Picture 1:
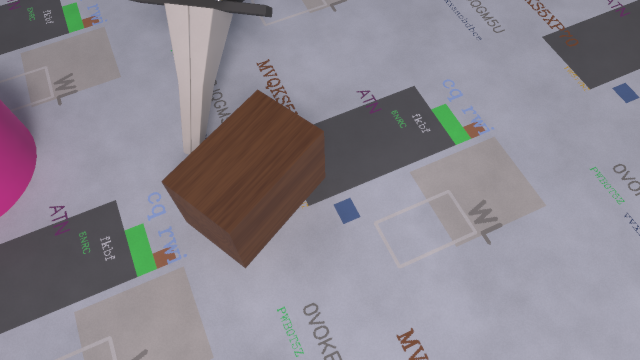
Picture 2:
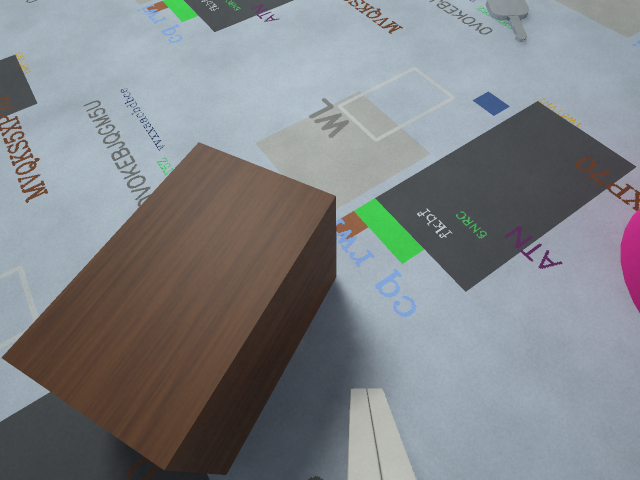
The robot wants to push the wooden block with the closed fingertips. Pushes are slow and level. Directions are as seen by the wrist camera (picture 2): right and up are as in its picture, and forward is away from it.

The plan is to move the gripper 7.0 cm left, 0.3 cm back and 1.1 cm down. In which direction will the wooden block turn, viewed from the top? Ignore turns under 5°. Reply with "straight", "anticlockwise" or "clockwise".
clockwise

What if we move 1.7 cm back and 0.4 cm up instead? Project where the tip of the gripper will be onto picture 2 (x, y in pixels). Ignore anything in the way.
(373, 406)

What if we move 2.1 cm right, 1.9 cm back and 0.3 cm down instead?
(446, 434)

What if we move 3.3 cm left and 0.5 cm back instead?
(264, 403)
